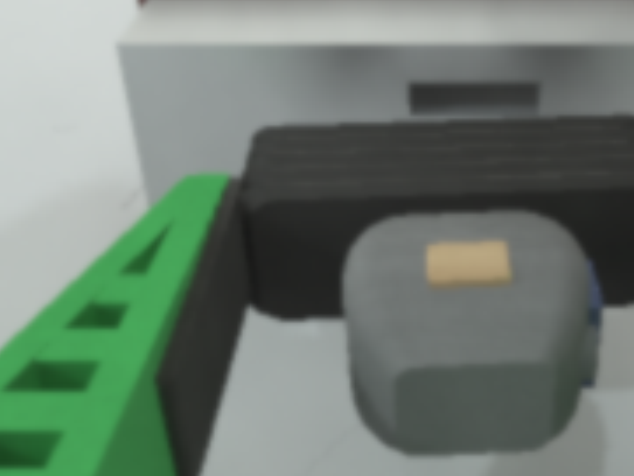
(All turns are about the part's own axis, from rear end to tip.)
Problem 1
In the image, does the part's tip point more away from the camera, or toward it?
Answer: away
